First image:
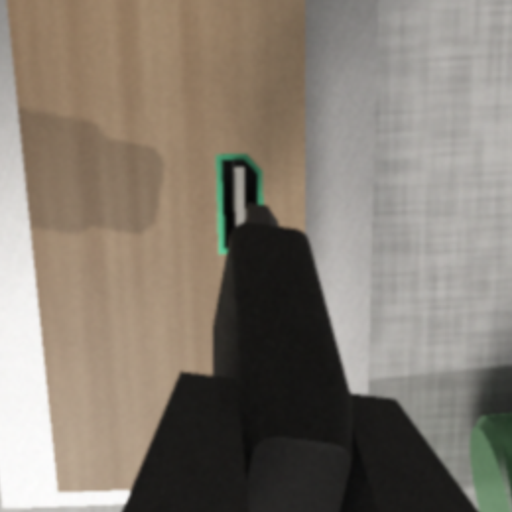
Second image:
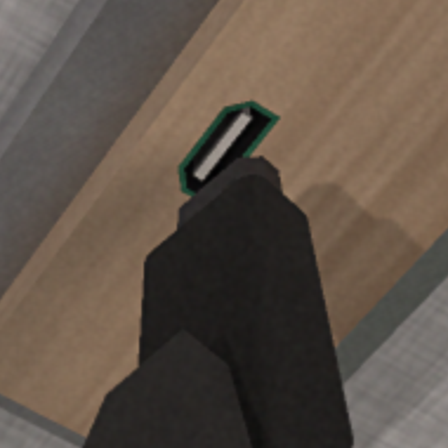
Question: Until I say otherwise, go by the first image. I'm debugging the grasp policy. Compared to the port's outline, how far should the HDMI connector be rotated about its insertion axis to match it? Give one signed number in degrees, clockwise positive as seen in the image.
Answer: -11°

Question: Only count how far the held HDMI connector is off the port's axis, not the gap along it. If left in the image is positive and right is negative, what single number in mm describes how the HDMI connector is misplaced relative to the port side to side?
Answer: -1.2 mm

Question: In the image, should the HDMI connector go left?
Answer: Yes

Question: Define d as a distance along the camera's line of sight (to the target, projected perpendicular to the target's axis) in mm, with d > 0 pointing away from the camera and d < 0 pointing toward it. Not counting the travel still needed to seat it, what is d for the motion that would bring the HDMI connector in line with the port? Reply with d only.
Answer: -1.0
